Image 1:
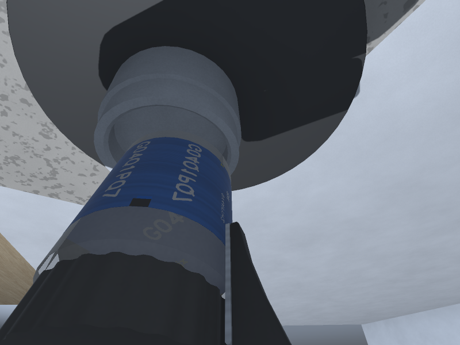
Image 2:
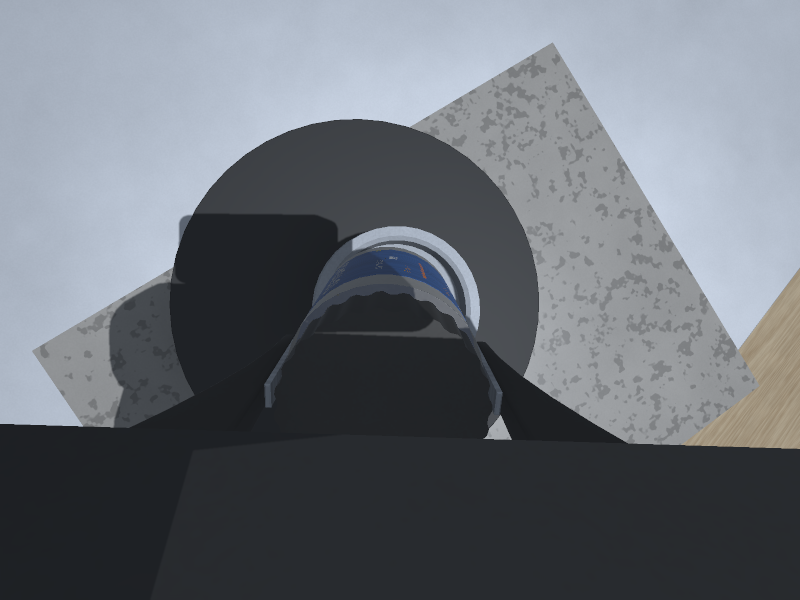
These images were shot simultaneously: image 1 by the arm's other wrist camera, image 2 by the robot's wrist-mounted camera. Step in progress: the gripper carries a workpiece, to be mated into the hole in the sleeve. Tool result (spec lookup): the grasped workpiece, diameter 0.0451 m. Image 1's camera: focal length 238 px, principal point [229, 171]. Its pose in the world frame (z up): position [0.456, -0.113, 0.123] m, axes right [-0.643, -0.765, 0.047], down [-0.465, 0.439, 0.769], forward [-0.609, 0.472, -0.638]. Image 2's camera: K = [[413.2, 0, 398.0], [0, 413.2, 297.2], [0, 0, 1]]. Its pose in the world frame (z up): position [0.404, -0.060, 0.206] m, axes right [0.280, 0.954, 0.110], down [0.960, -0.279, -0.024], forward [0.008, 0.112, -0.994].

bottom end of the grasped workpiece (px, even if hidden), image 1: [177, 177]
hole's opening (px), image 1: [170, 157]
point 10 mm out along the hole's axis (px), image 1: [167, 173]
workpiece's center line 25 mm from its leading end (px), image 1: [164, 219]
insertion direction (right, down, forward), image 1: [-0.05, -0.77, 0.64]
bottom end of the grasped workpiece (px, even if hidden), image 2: [387, 309]
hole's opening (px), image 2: [398, 309]
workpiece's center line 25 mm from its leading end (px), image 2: [386, 334]
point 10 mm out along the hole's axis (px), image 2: [402, 309]
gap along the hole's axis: 15 mm
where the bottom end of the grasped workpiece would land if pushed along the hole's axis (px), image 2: [384, 309]
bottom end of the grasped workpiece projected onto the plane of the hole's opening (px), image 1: [180, 153]
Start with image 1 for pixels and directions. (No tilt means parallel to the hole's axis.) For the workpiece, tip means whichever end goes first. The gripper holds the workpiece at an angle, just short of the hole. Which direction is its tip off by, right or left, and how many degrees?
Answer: Right, 7 degrees
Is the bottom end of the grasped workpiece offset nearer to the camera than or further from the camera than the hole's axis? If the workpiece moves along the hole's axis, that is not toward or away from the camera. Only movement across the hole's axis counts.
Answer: nearer
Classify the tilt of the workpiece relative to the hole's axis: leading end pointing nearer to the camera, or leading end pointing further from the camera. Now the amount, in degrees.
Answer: further, 17 degrees
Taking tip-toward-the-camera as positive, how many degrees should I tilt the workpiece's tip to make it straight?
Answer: 17 degrees
